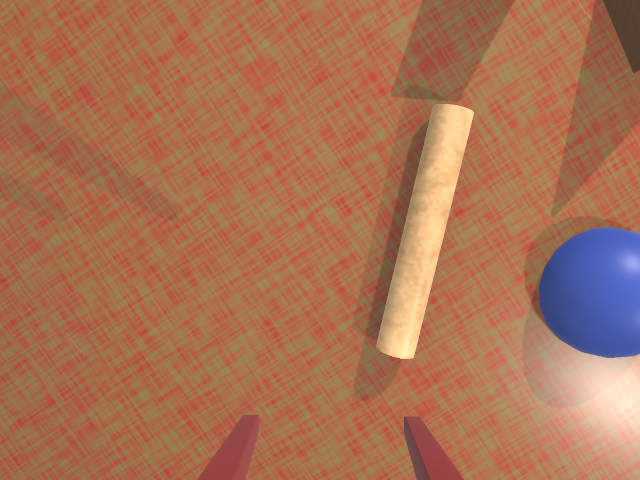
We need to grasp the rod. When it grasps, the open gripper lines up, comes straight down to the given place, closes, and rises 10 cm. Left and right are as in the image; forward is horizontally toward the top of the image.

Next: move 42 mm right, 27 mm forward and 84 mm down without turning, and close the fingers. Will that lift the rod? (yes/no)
yes

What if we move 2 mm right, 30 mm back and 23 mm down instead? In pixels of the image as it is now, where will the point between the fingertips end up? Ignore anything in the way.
[335, 473]

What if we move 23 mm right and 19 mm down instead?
[401, 395]

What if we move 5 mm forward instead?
[331, 405]

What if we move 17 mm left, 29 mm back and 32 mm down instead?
[282, 454]
